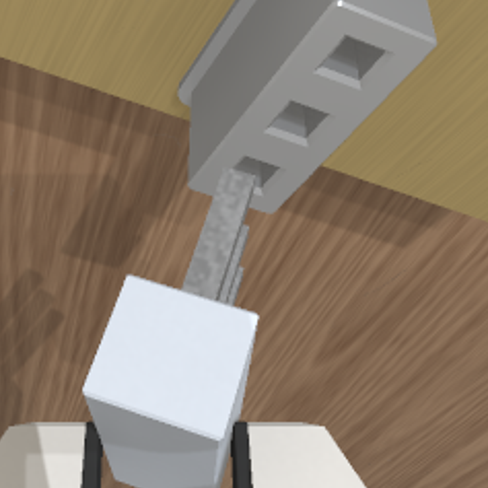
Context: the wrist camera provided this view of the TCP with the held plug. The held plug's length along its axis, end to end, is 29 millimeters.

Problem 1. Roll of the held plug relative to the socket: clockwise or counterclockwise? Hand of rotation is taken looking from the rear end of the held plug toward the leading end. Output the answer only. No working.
Counterclockwise
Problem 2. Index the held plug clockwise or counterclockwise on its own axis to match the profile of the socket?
Clockwise
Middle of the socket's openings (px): (299, 124)
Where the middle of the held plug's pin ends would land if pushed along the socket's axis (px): (233, 155)
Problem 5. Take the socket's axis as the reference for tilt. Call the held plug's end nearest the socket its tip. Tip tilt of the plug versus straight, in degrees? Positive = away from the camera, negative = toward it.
-6°
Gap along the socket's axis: 12 mm
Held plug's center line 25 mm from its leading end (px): (169, 426)
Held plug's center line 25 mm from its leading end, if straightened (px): (235, 428)
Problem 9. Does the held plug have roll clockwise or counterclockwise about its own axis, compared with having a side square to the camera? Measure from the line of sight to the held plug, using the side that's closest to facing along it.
Counterclockwise
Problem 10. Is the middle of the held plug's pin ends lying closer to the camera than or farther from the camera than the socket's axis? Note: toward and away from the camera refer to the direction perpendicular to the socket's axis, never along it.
Farther
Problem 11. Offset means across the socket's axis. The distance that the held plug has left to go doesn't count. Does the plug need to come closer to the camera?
Yes.
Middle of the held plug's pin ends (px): (234, 229)
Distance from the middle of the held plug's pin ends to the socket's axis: 10 mm
